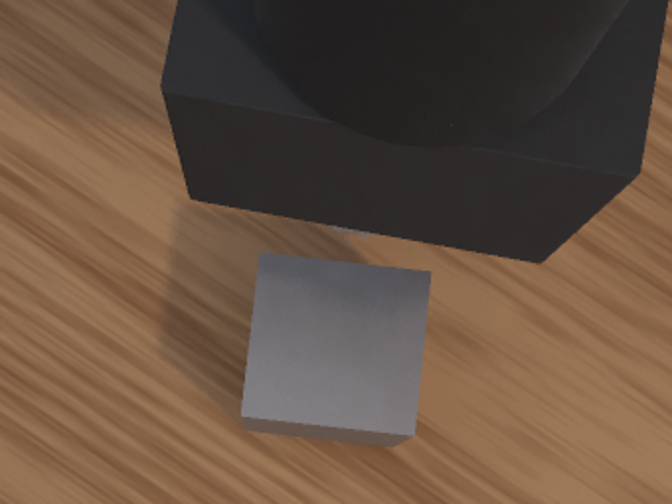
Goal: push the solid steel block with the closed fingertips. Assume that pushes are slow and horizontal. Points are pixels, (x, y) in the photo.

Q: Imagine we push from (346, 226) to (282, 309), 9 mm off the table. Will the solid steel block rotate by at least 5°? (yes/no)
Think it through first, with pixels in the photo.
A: In the photo, it goes mostly down.
The center of mass is at (331, 357). Projected to the push's height, it's at (328, 364).
The push's line passes left of the center of mass.
Pushing down, left of the center of mass, turns it counterclockwise.
Answer: yes
